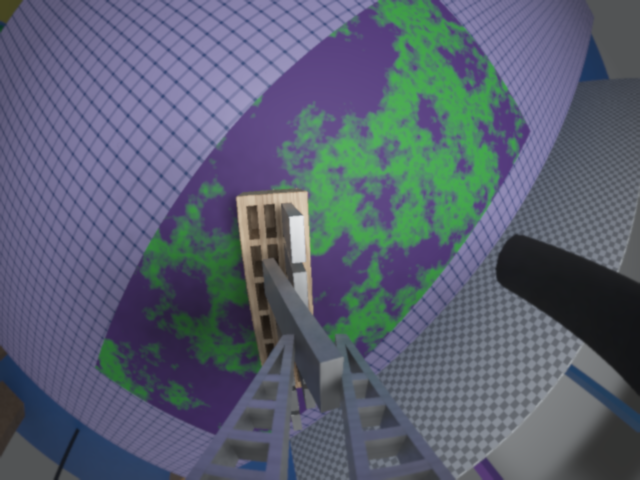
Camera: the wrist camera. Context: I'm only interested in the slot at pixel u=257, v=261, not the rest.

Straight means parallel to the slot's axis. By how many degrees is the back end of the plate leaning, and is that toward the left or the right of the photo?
9.3°, toward the right.
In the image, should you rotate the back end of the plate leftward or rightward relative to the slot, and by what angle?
Leftward, 9.3°
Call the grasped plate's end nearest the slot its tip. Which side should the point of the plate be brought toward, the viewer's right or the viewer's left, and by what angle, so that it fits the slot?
The viewer's right, 9.3°
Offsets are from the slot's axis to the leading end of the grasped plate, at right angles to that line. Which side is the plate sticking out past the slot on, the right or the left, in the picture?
right
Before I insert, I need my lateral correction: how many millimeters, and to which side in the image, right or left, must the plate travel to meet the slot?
7.6 mm, left
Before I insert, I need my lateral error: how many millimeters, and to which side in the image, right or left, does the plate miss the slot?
7.6 mm, right
